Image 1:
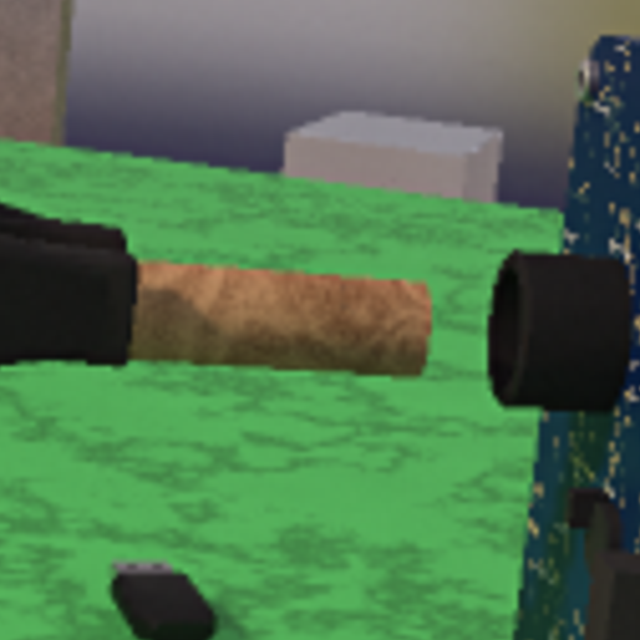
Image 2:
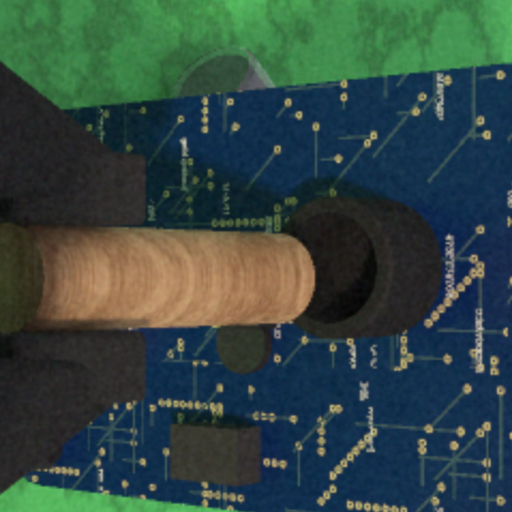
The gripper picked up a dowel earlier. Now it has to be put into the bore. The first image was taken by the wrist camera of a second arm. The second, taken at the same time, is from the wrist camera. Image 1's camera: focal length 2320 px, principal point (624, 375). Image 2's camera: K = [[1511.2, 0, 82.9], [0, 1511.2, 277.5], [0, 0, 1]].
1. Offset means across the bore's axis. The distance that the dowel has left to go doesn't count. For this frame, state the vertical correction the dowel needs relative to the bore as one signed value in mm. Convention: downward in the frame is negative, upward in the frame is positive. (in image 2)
+1.2 mm

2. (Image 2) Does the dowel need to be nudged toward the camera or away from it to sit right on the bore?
Toward it
